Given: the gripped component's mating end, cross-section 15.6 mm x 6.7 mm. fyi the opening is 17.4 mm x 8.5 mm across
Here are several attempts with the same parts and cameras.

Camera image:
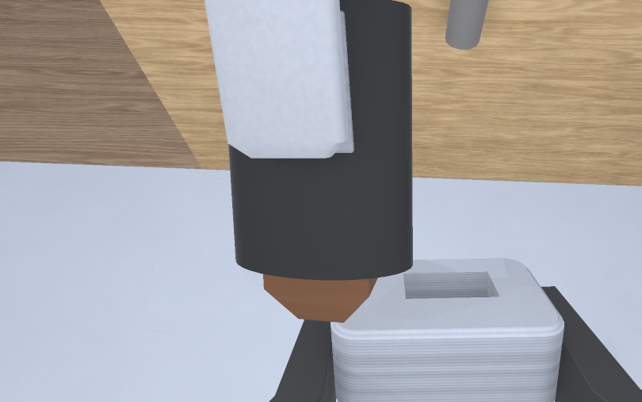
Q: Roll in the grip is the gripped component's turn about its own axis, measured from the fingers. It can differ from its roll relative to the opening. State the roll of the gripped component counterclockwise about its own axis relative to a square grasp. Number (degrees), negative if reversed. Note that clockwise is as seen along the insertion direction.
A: 0

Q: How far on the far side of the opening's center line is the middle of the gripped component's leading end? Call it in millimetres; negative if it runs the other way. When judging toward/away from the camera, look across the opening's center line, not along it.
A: -16.6

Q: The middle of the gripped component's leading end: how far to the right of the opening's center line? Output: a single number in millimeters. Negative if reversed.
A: -21.4

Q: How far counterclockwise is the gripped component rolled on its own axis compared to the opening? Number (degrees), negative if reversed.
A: -10

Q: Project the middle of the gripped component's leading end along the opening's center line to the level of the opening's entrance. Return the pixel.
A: (326,347)

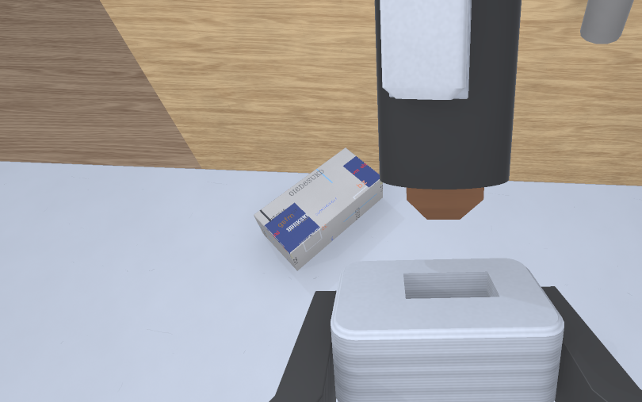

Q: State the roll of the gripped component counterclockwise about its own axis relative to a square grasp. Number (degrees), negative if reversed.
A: +25

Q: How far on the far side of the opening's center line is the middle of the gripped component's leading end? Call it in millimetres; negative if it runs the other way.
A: +10.9

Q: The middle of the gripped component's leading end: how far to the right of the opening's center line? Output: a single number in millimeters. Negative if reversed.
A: -1.6

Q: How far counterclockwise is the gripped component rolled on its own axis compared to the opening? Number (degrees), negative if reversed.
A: -3

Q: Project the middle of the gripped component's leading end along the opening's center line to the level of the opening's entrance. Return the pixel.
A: (441,256)

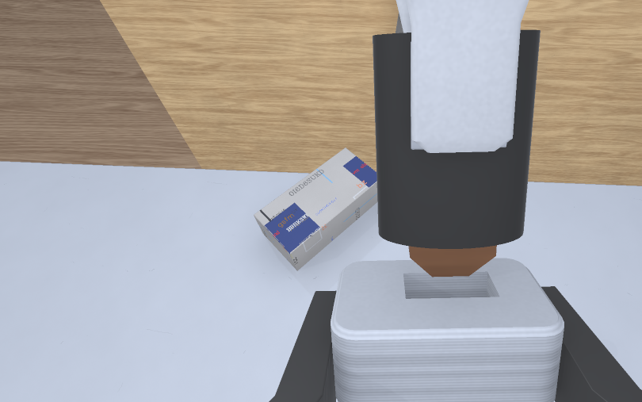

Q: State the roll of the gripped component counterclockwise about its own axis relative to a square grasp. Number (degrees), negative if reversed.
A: 0

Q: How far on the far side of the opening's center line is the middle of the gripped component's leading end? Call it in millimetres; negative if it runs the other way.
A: 0.0

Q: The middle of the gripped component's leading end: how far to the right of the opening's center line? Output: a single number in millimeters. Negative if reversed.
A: 0.0

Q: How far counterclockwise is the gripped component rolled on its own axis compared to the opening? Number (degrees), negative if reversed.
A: 0

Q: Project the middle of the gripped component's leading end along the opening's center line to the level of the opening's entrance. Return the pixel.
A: (448,284)

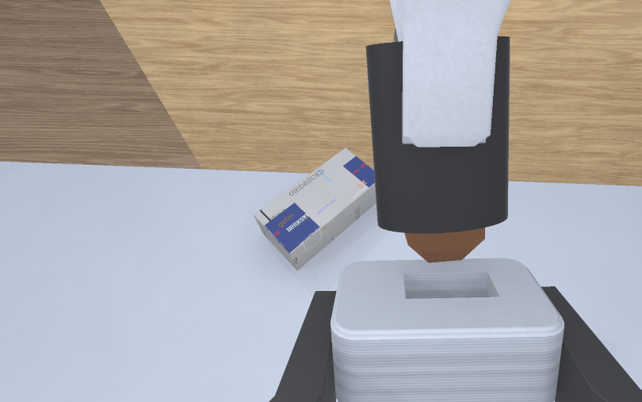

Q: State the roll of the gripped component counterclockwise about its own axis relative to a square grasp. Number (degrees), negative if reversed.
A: +4

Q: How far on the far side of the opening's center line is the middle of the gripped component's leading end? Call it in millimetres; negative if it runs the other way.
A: +6.8

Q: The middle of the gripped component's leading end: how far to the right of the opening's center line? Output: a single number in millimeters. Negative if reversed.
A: -1.2

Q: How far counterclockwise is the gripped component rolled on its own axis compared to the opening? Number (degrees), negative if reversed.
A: +4

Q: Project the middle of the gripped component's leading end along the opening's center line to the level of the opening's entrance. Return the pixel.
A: (443,265)

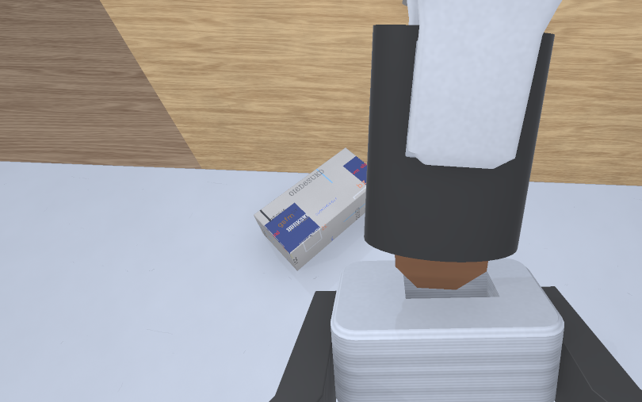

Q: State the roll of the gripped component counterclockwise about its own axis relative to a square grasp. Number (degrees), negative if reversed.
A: -1

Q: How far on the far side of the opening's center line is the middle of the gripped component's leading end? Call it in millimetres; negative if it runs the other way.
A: -4.7

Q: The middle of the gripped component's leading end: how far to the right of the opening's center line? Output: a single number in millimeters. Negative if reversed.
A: -2.5

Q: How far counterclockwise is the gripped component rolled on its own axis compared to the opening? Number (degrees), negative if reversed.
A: 0

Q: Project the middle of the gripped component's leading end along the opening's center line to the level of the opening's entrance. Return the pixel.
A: (435,298)

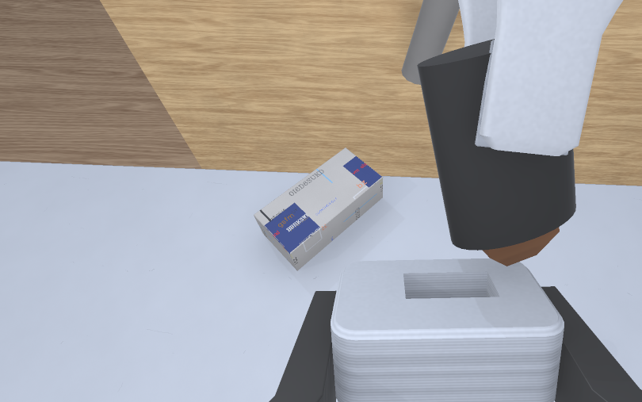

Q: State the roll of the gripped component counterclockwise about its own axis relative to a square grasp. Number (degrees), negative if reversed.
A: +12

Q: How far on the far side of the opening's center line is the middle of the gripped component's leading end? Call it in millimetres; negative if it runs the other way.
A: +10.7

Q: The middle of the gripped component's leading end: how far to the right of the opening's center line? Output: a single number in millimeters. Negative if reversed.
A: +13.1

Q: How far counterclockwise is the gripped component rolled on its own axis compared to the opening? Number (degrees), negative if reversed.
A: +14

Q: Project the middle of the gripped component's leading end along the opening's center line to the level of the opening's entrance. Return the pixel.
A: (517,264)
